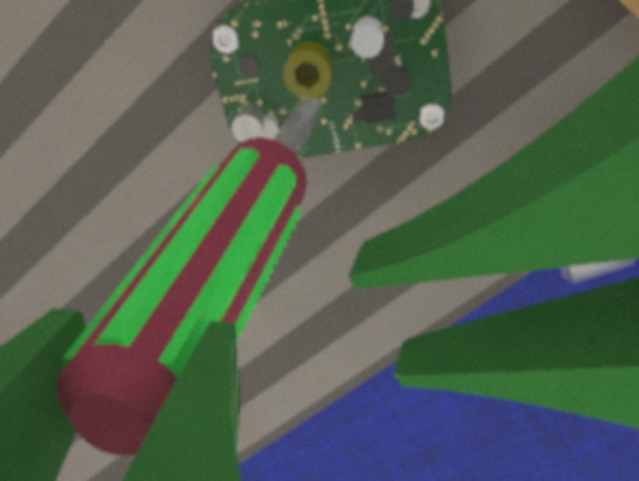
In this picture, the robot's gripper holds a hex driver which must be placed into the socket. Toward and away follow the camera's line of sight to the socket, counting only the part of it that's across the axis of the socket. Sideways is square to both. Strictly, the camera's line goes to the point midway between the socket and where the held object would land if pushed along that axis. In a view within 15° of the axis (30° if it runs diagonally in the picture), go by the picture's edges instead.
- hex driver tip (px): x=309, y=108
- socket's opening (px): x=307, y=75
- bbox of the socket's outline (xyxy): [294, 61, 320, 88]
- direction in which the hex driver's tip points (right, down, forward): [0.16, -0.60, 0.79]
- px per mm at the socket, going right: 4.6
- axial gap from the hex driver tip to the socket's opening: 13 mm
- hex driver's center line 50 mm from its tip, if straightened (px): x=278, y=212
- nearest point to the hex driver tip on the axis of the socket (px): x=300, y=93
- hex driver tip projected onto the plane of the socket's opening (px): x=315, y=90
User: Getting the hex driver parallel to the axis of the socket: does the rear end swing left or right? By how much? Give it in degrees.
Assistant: right, 6 degrees
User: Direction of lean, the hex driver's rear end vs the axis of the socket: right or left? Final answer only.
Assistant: left
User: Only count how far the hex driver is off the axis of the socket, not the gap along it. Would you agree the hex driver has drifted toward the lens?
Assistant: No
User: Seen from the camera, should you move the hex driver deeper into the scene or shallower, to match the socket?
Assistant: Shallower
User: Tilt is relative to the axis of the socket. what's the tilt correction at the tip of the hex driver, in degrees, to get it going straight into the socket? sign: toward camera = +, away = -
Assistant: -3°
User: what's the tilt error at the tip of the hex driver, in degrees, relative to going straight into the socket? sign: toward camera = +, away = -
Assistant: +3°
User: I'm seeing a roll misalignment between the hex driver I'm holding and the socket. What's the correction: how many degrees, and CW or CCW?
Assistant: 13° CCW
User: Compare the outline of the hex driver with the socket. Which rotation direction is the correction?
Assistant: Counterclockwise
